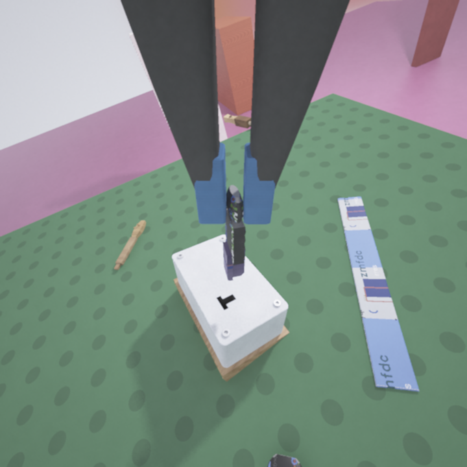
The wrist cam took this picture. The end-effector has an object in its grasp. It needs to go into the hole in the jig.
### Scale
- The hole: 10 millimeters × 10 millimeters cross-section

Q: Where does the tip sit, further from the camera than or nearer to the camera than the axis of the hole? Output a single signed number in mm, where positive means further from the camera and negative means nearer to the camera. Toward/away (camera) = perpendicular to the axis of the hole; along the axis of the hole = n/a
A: 0.8
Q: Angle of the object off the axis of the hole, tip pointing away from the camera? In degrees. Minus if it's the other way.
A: 1
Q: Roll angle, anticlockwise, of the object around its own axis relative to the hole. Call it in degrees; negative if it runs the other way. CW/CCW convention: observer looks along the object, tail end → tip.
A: -17
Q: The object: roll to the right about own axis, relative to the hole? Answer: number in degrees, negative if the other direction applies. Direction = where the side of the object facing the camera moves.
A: -17
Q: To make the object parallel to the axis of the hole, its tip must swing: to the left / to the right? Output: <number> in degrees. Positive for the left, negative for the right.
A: -1
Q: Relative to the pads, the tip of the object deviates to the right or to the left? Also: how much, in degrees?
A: 0°
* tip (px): (234, 275)
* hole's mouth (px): (227, 300)
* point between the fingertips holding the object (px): (234, 214)
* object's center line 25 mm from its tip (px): (234, 241)
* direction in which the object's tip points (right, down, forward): [0.00, 0.75, 0.66]
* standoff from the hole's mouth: 22.1 mm
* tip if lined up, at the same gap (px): (226, 276)
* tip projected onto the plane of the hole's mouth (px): (234, 298)
